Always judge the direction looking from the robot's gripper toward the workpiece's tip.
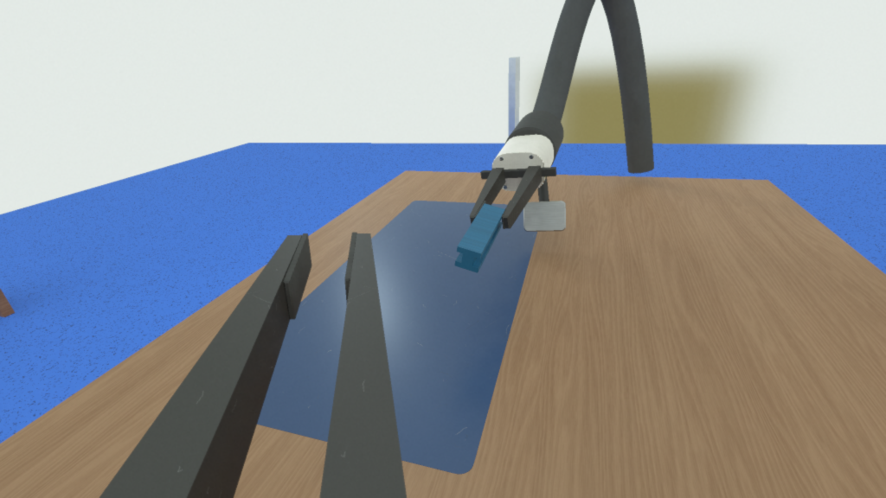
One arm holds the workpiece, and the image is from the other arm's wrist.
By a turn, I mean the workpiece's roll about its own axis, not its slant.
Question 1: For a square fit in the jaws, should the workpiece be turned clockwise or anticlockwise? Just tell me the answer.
Clockwise
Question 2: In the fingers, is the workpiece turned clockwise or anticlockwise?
Anticlockwise
